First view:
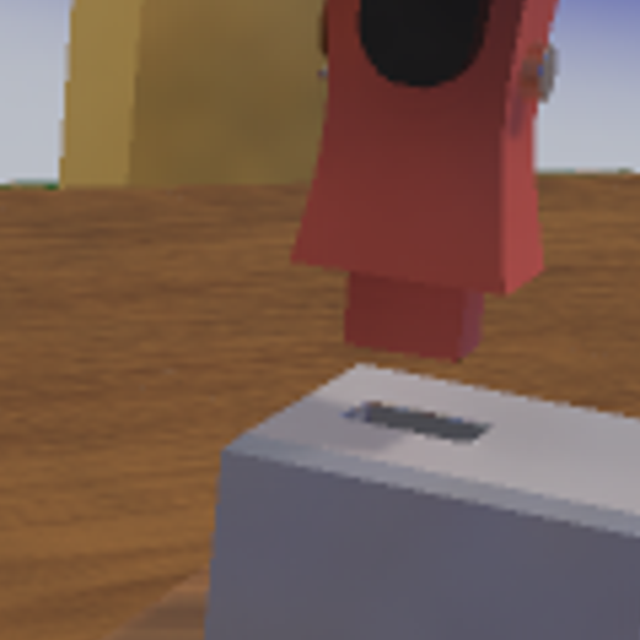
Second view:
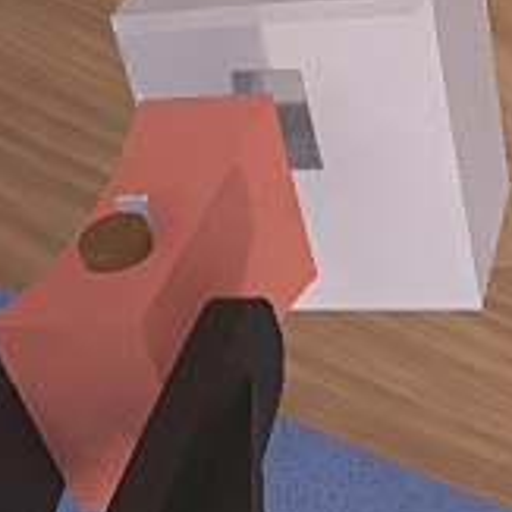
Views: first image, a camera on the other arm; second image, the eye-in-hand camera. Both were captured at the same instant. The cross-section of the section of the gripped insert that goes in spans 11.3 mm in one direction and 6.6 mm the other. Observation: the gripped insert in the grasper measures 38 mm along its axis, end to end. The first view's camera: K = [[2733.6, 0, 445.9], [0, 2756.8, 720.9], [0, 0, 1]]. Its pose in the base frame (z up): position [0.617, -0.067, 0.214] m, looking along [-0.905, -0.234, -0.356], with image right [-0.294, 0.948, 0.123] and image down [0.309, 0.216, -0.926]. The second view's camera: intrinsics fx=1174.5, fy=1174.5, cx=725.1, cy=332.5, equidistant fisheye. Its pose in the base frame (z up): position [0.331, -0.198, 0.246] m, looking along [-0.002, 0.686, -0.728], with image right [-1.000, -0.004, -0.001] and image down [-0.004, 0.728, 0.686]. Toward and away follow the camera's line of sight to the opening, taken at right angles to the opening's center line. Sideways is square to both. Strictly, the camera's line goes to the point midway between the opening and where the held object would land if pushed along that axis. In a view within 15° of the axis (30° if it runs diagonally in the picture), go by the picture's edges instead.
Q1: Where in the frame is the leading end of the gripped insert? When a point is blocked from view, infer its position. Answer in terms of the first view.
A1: (411, 346)

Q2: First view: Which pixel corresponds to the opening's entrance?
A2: (417, 421)

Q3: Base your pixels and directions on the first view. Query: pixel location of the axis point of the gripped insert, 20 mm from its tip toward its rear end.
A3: (431, 129)

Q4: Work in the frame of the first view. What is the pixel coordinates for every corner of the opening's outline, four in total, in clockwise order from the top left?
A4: (342, 417), (369, 400), (492, 425), (468, 443)

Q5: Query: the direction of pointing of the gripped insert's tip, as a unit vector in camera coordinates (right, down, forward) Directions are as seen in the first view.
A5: [-0.09, 0.93, 0.36]

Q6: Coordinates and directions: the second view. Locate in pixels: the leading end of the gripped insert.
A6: (255, 146)

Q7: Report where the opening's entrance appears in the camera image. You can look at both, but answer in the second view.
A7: (276, 122)

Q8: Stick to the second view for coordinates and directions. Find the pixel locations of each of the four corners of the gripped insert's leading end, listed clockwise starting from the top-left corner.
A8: (214, 101), (273, 98), (295, 190), (239, 191)

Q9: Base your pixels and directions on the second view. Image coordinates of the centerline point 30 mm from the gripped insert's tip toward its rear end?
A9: (142, 354)

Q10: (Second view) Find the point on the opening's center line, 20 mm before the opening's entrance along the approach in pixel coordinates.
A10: (213, 244)

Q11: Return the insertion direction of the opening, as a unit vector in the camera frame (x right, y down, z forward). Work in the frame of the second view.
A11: [0.00, -0.69, 0.73]

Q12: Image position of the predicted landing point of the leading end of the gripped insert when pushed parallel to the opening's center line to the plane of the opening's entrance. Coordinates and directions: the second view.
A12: (275, 109)

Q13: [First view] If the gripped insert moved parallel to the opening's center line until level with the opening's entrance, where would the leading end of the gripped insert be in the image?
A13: (402, 417)

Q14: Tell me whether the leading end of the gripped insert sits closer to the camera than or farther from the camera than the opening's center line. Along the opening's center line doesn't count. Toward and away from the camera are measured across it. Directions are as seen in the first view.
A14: farther

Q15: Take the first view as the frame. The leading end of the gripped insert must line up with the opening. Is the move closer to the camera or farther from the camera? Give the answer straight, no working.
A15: closer

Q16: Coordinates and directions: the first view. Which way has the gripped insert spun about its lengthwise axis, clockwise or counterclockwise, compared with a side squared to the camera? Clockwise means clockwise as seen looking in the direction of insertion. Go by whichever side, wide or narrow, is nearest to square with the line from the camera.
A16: clockwise
